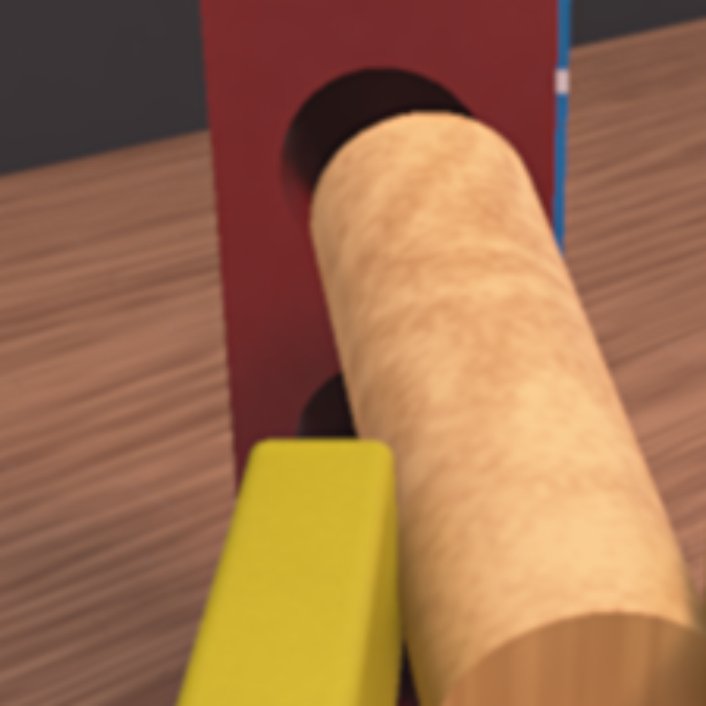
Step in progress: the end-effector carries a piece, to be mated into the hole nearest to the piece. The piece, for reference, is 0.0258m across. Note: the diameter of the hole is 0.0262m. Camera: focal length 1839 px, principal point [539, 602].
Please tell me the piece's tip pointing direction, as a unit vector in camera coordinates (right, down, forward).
[-0.21, -0.67, 0.71]
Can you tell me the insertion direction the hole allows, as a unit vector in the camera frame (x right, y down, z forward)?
[0.00, -0.50, 0.86]
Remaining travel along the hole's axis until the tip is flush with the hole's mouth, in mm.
16.8 mm
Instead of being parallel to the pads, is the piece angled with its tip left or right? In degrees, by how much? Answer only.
left, 12 deg
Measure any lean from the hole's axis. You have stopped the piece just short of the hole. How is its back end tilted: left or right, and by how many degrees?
Right, 14°
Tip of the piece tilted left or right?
Left
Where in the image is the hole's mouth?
[386, 173]
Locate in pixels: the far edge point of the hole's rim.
[368, 272]
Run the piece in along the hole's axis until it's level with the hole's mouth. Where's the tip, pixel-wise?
[429, 171]
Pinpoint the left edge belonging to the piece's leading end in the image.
[312, 206]
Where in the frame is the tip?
[423, 216]
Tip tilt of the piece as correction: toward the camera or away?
As correction, the tip should be tilted 10° away from the camera.
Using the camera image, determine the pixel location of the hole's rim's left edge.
[281, 151]
